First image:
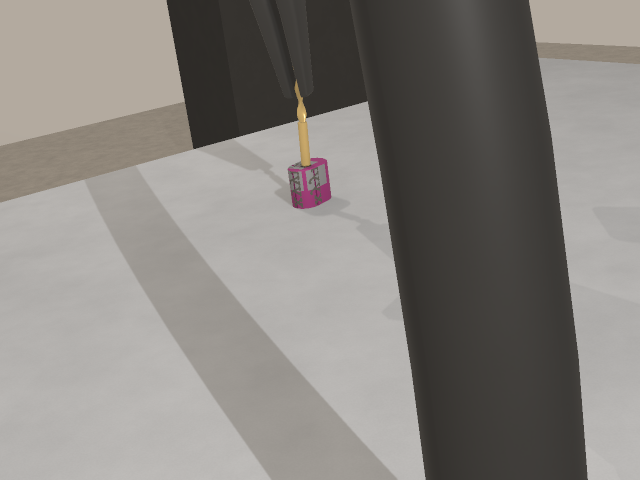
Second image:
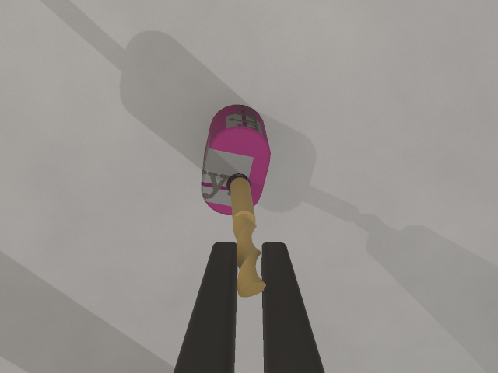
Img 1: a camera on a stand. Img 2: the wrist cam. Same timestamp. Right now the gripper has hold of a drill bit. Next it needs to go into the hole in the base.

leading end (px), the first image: [306, 165]
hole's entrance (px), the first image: [305, 165]
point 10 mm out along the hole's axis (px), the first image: [304, 153]
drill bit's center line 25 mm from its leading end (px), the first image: [303, 134]
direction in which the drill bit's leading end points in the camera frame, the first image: [0.08, 0.94, 0.32]
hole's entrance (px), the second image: [238, 184]
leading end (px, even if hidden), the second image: [240, 186]
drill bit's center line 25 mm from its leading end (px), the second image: [242, 210]
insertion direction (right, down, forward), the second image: [-0.04, -0.39, 0.92]
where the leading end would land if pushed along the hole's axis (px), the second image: [239, 185]
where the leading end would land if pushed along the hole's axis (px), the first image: [306, 165]
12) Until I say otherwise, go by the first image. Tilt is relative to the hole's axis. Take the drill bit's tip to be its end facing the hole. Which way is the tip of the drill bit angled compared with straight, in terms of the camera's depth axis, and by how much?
Toward the camera, 3°
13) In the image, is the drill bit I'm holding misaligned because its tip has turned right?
No
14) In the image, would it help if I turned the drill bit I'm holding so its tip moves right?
Yes
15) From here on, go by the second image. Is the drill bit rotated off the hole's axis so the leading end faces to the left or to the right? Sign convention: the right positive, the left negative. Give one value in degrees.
-1
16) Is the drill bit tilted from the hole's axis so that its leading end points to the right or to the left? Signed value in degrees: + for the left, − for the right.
1
